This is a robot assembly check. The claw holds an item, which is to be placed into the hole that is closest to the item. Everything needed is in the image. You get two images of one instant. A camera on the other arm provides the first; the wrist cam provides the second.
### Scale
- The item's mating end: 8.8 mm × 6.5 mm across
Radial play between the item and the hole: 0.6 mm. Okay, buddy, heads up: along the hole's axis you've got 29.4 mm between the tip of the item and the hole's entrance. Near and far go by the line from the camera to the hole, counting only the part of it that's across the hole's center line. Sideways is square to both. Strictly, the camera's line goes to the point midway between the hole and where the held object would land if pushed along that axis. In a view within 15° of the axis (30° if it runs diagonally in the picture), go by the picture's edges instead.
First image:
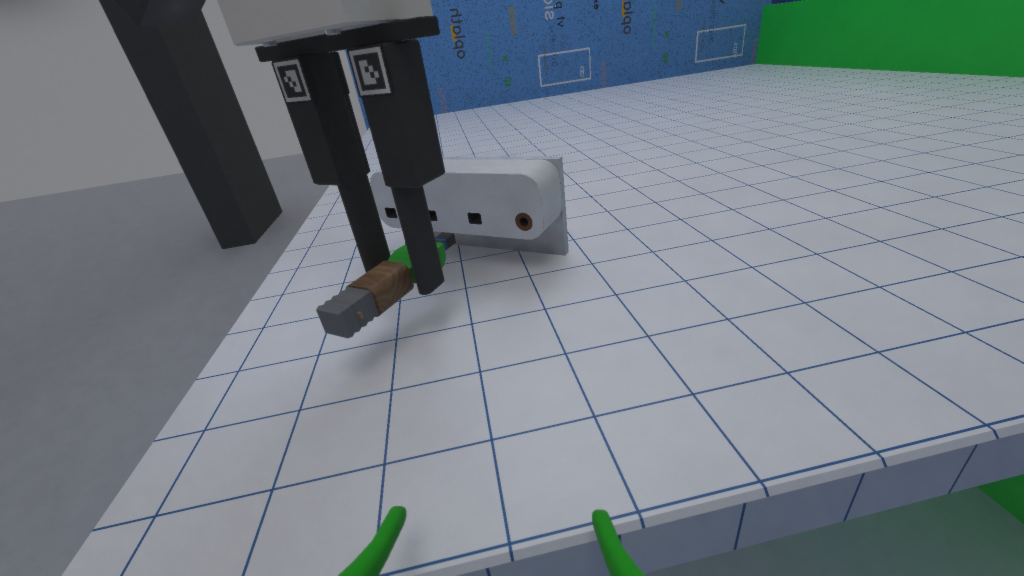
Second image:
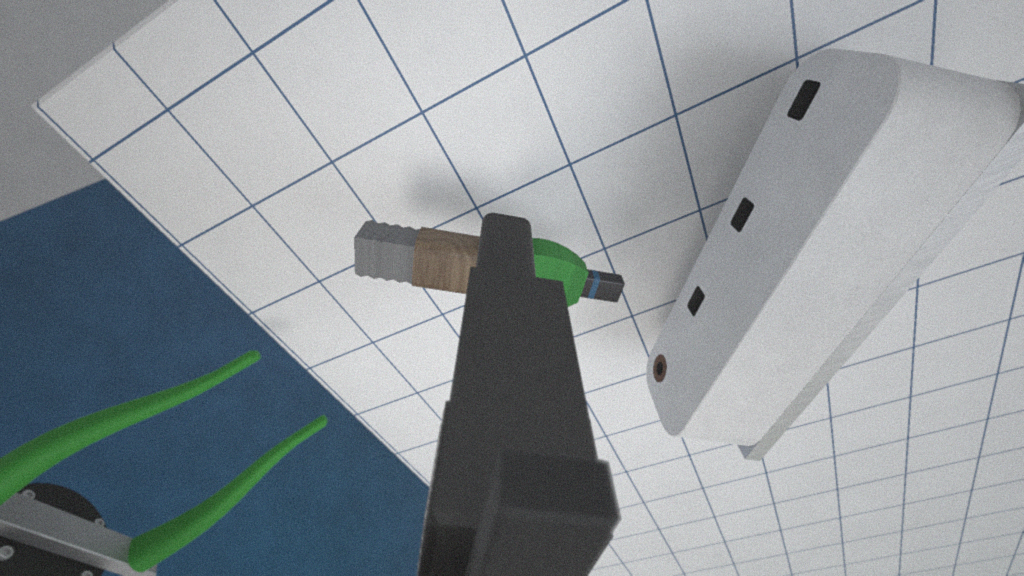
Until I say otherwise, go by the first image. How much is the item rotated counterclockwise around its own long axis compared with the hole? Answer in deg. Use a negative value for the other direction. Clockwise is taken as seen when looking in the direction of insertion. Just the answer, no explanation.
0
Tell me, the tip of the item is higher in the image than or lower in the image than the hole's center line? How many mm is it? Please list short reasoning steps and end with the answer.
Tip at (449, 237), hole at (474, 218)
Gap along the axis ≈ 29.4 mm
Pushed straight in, it lands at (474, 218)
Its miss has a component of 0.0 px down in the image
Scale that way ≈ 1.6 px/mm
Offset = 0.0 / 1.6 = 0.0 mm
Answer: 0.0 mm
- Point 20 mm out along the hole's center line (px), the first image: (457, 231)
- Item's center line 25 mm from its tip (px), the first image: (423, 256)
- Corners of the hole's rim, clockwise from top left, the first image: (467, 212), (480, 213), (482, 224), (469, 223)
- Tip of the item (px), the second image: (619, 288)
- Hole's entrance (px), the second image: (695, 301)
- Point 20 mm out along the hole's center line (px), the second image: (643, 292)
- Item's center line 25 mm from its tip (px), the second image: (551, 277)
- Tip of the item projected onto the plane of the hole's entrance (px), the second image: (695, 301)
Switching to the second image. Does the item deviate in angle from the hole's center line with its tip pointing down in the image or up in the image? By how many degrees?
0 degrees
